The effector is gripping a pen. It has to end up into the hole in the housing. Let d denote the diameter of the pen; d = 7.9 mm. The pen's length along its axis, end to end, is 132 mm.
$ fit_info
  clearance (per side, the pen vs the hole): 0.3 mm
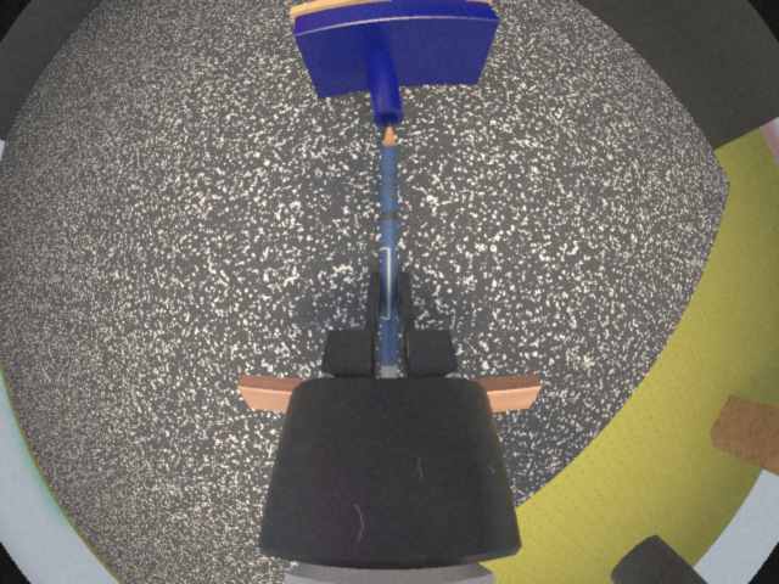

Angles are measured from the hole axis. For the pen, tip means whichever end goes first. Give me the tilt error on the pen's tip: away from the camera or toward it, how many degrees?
Toward the camera, 8°
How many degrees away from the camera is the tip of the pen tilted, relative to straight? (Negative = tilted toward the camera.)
-8°
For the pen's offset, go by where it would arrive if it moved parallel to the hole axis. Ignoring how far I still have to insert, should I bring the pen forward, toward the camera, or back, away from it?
I should bring it forward.
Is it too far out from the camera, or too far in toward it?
Too far out from the camera, 2.9 mm.
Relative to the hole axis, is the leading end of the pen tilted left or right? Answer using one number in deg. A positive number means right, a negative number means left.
+8
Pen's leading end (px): (389, 121)
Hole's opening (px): (389, 118)
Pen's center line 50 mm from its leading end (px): (389, 219)
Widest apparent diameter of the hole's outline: 18 px
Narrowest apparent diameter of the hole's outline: 10 px
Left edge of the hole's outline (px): (380, 119)
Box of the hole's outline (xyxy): [380, 113, 397, 123]
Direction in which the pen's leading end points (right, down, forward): [0.00, -0.99, -0.12]
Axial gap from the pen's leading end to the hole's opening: 0.2 mm
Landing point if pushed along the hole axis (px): (389, 121)
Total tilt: 11°
